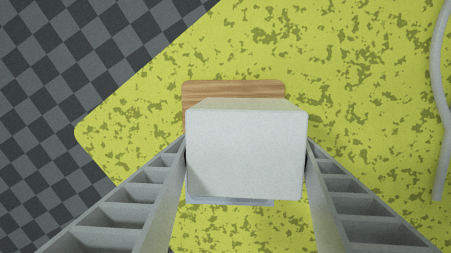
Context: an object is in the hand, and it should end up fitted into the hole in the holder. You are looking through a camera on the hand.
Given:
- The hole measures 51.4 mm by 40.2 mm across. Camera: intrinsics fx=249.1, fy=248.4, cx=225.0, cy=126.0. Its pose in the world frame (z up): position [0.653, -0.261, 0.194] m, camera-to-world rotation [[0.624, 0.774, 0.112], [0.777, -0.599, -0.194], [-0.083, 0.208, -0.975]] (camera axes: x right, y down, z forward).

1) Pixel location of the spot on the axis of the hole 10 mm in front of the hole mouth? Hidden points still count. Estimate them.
[227, 177]

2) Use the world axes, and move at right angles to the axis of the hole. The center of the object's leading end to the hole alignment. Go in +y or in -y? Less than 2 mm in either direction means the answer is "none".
-y

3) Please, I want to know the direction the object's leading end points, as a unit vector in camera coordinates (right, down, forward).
[0.08, -0.21, 0.97]

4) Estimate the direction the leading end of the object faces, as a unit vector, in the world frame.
[0.00, 0.00, -1.00]

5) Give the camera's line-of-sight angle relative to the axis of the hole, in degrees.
23 deg

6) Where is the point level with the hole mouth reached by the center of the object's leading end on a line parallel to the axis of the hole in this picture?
[245, 128]

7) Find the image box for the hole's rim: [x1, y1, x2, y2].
[190, 142, 268, 200]

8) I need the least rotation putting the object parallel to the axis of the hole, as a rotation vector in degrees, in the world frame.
[0, 0, 0]

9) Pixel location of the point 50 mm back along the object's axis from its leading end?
[244, 153]

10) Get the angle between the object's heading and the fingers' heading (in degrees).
24 deg

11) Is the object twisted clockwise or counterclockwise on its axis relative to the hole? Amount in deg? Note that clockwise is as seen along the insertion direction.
Clockwise, 1 deg

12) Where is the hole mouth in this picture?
[228, 171]

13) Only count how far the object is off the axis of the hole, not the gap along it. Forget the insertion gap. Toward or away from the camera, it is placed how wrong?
Too much toward the camera

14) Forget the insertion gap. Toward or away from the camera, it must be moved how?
Away from the camera

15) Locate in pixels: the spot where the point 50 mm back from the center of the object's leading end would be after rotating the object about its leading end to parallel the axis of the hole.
[244, 153]

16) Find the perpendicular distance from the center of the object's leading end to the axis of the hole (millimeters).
31.8 mm
